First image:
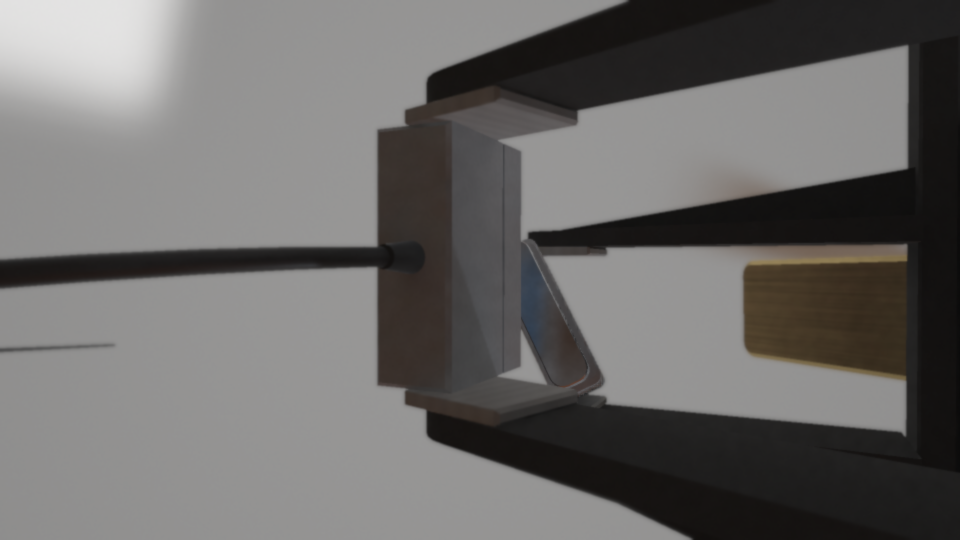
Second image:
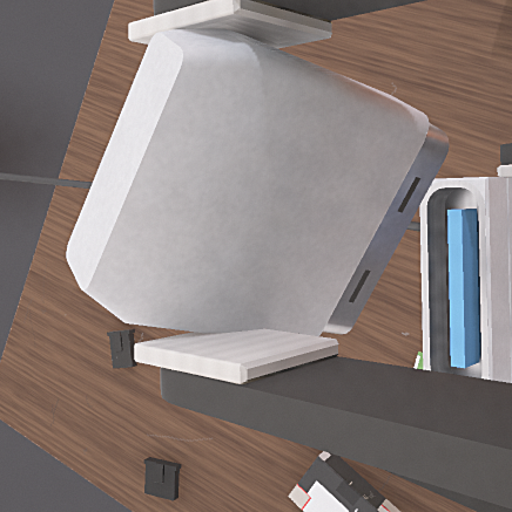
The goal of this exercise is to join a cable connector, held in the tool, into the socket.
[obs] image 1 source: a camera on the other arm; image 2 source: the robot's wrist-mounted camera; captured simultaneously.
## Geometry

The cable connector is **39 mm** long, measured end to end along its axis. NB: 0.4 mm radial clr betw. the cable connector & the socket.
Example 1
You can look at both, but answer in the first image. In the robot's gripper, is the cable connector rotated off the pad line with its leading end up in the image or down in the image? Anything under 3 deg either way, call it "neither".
Up

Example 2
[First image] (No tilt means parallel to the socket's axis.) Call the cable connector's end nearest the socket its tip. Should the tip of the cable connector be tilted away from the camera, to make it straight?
Yes

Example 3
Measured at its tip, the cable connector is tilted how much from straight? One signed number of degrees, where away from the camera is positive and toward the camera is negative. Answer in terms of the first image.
-14°

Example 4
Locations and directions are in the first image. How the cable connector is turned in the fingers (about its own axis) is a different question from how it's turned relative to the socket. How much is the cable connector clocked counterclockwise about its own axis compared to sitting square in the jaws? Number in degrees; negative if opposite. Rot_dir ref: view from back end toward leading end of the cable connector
-28

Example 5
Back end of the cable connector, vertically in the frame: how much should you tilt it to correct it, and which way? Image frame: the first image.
12°, up

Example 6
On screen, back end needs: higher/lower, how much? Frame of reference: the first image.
Higher, 12°

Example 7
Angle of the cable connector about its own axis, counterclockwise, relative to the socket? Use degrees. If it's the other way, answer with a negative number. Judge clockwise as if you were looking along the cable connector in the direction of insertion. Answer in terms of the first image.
-29
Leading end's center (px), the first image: [539, 311]
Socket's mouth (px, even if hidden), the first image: [489, 259]
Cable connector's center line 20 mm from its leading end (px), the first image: [550, 324]
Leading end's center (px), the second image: [381, 231]
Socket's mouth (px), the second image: [453, 288]
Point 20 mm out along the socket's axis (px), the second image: [385, 303]
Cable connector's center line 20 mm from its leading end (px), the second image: [262, 200]
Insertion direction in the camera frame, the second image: [0.69, -0.01, 0.72]
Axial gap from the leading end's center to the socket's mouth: 22 mm
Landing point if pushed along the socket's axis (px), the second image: [455, 224]
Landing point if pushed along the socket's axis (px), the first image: [492, 319]
